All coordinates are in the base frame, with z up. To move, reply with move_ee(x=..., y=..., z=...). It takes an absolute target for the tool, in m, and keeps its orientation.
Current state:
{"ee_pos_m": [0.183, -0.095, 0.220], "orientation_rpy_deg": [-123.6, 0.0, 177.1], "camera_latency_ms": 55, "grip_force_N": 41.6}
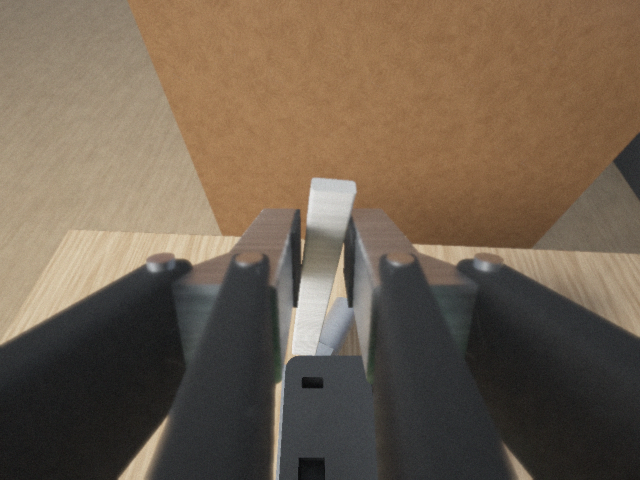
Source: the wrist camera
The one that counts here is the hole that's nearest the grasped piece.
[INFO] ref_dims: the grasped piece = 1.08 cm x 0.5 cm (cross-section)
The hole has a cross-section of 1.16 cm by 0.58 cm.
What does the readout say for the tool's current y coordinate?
-0.095 m
